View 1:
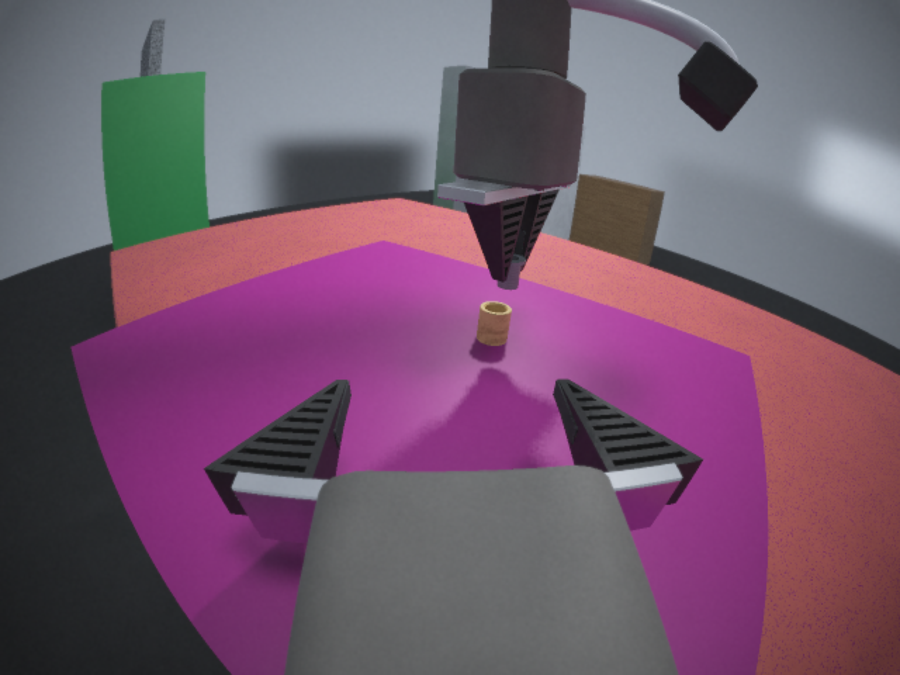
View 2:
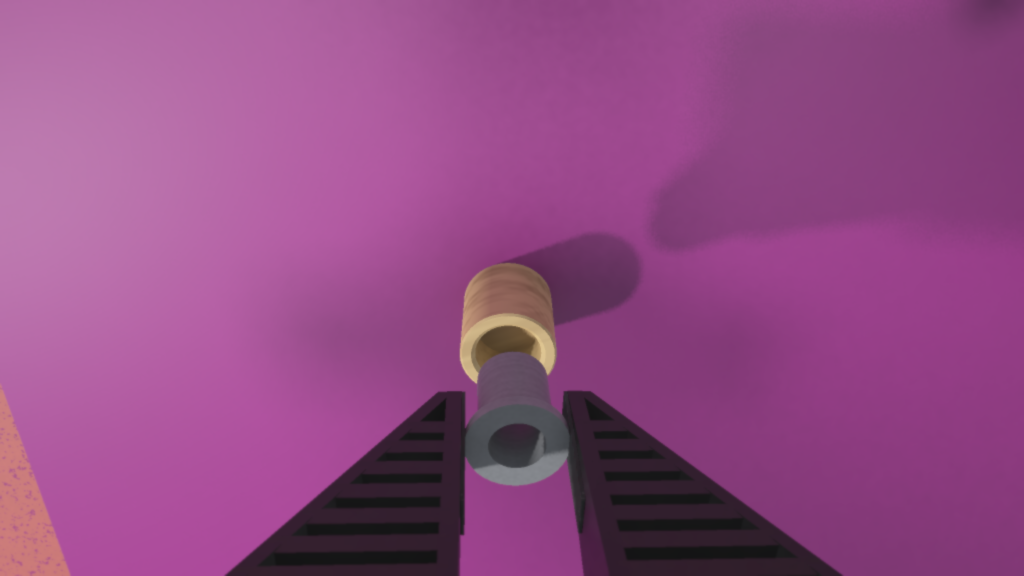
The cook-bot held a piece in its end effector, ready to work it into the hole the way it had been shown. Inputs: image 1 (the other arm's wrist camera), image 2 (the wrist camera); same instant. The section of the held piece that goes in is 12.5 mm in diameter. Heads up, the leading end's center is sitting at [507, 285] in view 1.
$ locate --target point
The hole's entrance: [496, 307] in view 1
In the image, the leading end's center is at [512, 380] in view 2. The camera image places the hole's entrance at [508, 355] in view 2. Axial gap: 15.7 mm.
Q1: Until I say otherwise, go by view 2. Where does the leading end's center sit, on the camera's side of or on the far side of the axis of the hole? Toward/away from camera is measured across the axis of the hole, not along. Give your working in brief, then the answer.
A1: View 2: leading end at [512, 380], hole at [508, 355]
View 1: leading end at [507, 285], hole at [496, 307]
Let g be the gap along the axis, d the offset away from view 2's camera, and s the offset to the right in view 2
s ≈ 0.7 mm
In view 2 it looks 4.4 mm out along the axis: 0.57 g + 0.82 d = 4.4
In view 1 it looks 13.3 mm out along the axis: 0.92 g + 0.16 d - 0.36 s = 13.3
Solving: g = 15.7 mm, d = -5.5 mm
Answer: Camera's side

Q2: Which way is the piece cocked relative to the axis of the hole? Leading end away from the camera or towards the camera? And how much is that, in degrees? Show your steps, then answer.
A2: Leading end at [512, 380]
10 mm back along its center line: [515, 417]
If it were straight, that would be at [513, 417]
The difference has a component of 0.3 px away from the camera
At about 4.73 px/mm, that's 0.3 / 4.73 = 0.1 mm
Its rear end leans asin(0.1 / 10) = 1° that way, so its leading end points towards the camera
Answer: Towards, 1°

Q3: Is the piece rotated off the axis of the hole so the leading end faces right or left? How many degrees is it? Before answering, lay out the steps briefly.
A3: Leading end at [512, 380]
10 mm back along its center line: [515, 417]
If it were straight, that would be at [513, 417]
The difference has a component of 2.2 px right
At about 6.04 px/mm, that's 2.2 / 6.04 = 0.4 mm
Its rear end leans asin(0.4 / 10) = 2° that way, so its leading end points left
Answer: Left, 2°

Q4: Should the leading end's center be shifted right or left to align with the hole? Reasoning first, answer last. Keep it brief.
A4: Leading end at [512, 380], hole at [508, 355]
Gap along the axis ≈ 15.7 mm
Pushed straight in, it lands at [511, 331]
Its miss has a component of 3.7 px right
Scale that way ≈ 5.11 px/mm
Offset = 3.7 / 5.11 = 0.7 mm
Answer: Left
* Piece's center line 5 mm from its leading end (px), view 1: [508, 277]
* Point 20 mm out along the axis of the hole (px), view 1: [500, 275]
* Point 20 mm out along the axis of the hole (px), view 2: [508, 421]
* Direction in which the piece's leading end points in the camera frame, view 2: [-0.05, -0.51, 0.86]
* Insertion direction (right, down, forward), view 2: [-0.01, -0.50, 0.87]
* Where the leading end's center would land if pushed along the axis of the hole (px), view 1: [503, 310]

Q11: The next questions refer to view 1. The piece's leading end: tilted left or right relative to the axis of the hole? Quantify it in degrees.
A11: Right, 1°
